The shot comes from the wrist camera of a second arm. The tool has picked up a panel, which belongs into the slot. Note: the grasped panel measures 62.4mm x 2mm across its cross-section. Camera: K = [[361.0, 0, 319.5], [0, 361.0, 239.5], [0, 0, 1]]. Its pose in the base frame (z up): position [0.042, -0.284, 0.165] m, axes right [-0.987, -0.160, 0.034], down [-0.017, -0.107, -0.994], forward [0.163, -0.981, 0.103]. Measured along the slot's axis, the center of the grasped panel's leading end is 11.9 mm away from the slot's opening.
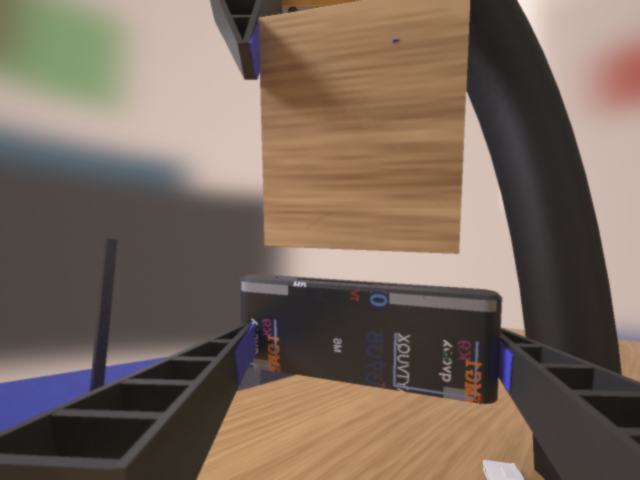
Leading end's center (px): [354, 249]
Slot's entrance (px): [361, 283]
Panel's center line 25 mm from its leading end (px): [355, 169]
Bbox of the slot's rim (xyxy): [275, 276, 461, 290]
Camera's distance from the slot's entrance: 12.3 cm
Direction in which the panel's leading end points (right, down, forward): [0.01, 0.99, 0.13]
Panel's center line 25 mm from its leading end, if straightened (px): [355, 170]

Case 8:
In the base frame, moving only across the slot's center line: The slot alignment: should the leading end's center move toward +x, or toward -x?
-x

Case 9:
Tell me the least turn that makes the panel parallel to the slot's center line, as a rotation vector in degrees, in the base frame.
[3, 0, 0]

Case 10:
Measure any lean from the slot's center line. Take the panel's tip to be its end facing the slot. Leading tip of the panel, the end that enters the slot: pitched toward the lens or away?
Away

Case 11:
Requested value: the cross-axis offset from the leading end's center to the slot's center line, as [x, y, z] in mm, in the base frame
[-2.0, -5.3, 1.0]

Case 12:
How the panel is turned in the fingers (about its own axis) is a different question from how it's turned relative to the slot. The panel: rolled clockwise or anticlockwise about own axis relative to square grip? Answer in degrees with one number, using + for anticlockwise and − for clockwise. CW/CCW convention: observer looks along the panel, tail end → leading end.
-14

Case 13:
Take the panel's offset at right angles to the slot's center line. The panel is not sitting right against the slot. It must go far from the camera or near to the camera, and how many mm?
Far from the camera, by 5 mm.

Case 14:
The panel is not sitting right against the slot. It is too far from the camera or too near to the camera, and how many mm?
Too near to the camera, by 5 mm.

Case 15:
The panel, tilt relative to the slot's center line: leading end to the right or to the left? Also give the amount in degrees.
0 deg
